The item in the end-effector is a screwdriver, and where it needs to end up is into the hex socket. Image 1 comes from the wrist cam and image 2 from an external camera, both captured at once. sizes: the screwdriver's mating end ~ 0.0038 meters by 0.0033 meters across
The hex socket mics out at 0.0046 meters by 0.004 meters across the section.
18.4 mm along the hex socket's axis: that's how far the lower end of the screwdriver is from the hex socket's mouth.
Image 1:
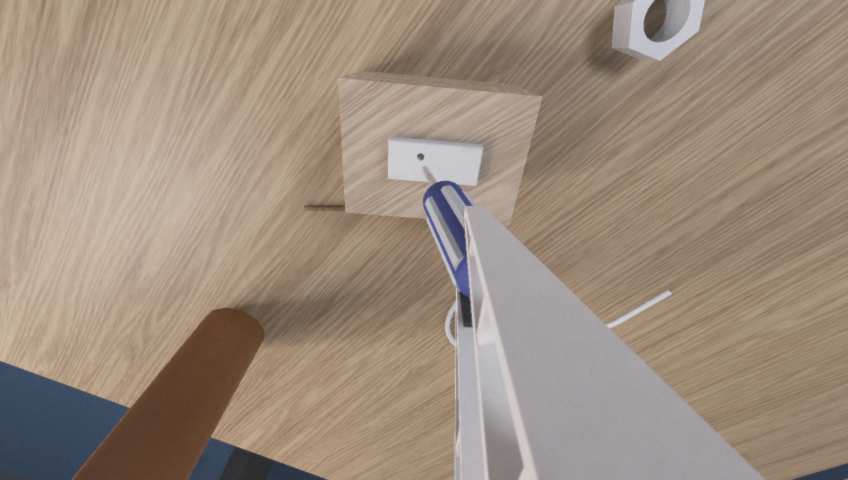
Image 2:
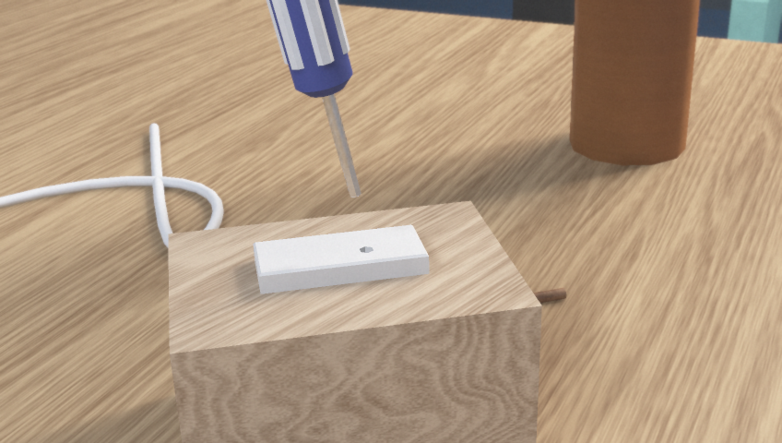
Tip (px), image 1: x=425, y=168
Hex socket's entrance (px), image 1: x=420, y=156
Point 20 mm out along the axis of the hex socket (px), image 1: x=419, y=168
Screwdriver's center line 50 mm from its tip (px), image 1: x=452, y=215
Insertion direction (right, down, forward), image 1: [0.01, -0.52, 0.85]
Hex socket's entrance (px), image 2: x=366, y=249
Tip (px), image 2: x=355, y=195
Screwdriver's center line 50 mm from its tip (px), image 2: x=311, y=36
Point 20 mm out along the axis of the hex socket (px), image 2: x=363, y=189
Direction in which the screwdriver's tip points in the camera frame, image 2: [0.23, 0.86, 0.45]
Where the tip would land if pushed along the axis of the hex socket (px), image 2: x=358, y=250
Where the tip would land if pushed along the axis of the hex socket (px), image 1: x=425, y=157
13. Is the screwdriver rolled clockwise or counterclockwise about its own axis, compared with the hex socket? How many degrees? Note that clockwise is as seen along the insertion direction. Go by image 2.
Can't tell exactly from this view: somewhere between 24° clockwise and 11° counterclockwise. A closer look or another angle would help.
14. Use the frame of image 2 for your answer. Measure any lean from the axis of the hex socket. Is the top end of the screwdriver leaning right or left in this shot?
Left.
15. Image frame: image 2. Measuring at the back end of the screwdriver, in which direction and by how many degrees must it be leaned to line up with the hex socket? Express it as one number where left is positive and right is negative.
-12°
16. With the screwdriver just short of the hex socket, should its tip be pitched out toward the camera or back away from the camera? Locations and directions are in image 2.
Out toward the camera
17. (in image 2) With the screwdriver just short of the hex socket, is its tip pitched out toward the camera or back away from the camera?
Back away from the camera
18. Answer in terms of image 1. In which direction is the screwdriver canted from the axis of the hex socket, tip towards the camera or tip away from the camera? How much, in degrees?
Towards, 1°
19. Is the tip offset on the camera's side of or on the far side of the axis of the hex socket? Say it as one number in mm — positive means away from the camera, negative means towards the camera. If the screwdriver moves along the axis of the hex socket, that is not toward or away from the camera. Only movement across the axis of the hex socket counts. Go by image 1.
0
